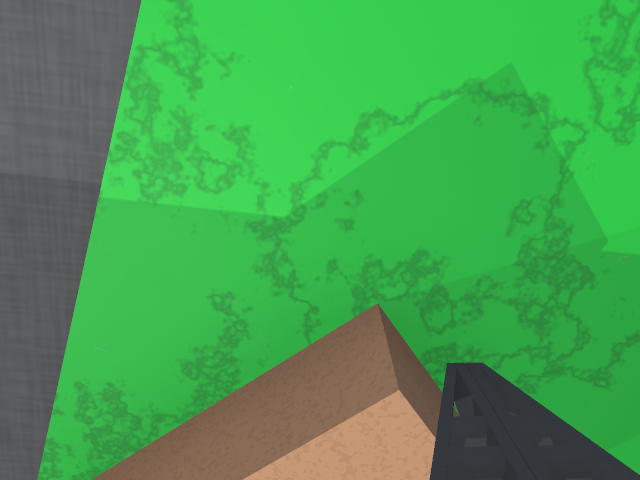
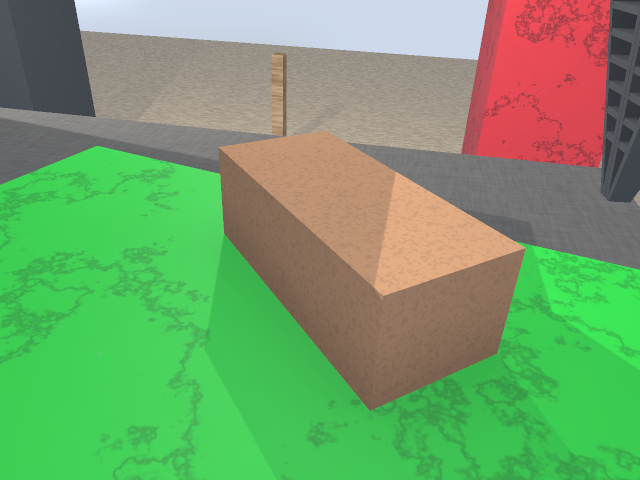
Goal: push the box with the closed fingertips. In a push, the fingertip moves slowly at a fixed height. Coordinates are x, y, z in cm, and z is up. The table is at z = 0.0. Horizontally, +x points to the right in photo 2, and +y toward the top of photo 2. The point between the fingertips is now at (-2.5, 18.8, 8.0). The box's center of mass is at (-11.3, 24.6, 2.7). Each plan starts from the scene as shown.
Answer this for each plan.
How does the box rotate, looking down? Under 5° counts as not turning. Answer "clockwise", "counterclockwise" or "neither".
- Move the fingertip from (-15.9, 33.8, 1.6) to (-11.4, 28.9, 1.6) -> clockwise
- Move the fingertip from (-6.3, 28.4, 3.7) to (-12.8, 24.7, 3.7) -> counterclockwise
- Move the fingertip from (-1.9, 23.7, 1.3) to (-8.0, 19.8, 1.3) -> clockwise
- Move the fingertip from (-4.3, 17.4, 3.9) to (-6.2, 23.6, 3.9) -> counterclockwise
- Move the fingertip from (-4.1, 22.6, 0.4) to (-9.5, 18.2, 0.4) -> clockwise
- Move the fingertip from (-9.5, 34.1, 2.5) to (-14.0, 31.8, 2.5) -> counterclockwise
